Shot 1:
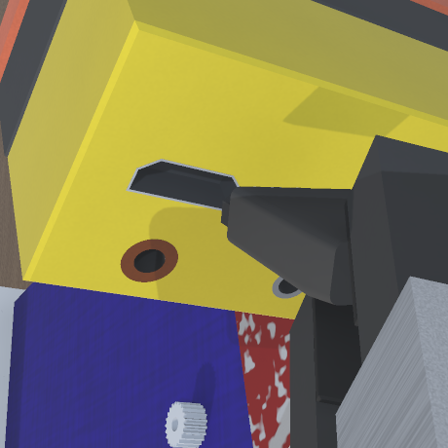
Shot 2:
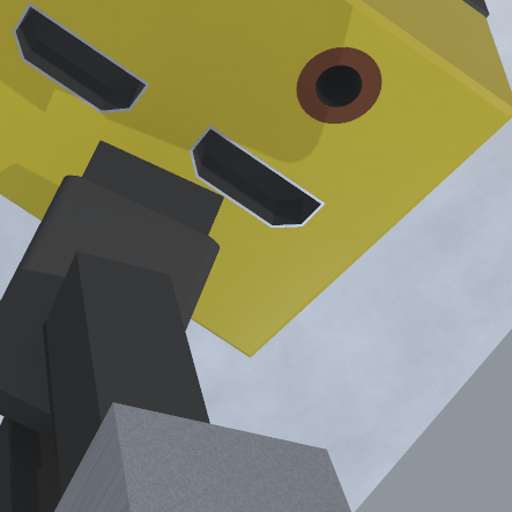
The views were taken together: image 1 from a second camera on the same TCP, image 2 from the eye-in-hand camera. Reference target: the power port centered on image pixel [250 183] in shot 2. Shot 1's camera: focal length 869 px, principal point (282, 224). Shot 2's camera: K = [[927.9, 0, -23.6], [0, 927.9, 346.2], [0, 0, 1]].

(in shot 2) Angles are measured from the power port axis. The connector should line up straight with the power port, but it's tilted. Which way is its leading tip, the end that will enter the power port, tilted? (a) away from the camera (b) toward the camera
b
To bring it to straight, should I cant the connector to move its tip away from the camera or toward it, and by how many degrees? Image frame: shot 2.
Tip away from the camera, 25°
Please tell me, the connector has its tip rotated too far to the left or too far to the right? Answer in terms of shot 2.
Too far to the right.
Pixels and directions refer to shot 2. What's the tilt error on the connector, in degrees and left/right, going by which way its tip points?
8° right
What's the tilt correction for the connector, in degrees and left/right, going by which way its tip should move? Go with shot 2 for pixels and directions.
8° left
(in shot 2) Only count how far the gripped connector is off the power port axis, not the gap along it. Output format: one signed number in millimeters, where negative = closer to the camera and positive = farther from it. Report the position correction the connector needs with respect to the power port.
1.5
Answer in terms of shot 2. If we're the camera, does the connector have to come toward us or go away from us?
away from us
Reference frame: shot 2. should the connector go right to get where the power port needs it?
yes
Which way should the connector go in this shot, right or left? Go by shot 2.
It should go right.
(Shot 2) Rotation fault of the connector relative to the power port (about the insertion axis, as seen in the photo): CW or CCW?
CCW
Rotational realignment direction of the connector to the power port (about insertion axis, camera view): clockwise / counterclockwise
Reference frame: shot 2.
clockwise
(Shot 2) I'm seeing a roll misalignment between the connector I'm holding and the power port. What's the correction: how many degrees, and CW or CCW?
12° CW
